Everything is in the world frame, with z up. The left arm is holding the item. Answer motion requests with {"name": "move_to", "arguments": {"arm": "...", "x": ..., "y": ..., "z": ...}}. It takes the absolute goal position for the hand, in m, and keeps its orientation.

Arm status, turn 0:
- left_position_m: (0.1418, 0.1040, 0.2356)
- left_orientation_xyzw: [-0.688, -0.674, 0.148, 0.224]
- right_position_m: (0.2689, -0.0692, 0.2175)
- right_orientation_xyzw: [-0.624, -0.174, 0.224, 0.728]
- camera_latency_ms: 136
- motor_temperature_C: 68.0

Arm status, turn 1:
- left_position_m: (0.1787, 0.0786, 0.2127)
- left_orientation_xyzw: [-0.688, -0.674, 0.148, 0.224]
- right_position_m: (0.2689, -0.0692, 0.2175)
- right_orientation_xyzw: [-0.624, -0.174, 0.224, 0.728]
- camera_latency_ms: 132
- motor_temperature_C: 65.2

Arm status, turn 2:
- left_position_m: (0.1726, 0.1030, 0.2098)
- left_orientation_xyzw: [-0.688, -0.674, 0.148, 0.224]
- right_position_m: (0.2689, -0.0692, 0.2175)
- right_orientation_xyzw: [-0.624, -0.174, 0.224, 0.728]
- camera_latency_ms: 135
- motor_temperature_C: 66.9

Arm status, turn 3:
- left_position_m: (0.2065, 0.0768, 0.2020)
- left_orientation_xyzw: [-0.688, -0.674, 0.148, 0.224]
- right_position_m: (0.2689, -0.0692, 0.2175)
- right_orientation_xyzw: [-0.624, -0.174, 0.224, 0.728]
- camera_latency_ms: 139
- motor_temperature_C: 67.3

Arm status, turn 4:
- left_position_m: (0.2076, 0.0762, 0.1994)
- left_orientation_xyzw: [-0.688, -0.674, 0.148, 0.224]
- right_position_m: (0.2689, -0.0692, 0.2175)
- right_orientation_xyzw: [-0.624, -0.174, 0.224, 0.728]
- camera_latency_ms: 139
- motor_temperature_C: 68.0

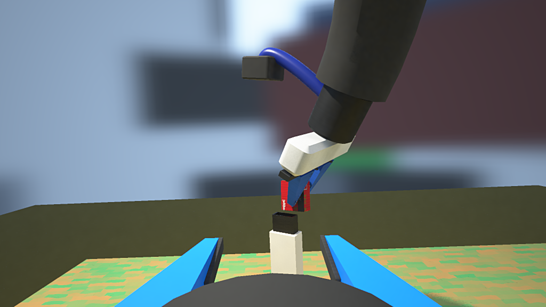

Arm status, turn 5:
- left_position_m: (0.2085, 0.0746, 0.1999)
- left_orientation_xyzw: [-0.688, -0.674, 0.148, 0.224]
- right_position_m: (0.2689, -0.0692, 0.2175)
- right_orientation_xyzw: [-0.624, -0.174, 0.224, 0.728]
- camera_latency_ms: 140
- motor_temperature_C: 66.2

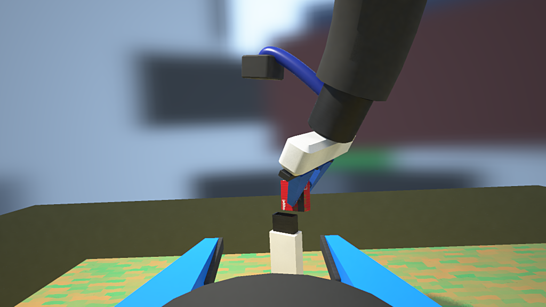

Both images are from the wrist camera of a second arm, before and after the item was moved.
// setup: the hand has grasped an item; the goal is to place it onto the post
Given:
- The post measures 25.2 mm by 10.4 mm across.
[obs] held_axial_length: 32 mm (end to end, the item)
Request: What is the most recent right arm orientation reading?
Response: [-0.624, -0.174, 0.224, 0.728]
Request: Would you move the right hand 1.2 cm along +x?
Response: {"name": "move_to", "arguments": {"arm": "right", "x": 0.2809, "y": -0.0692, "z": 0.2175}}
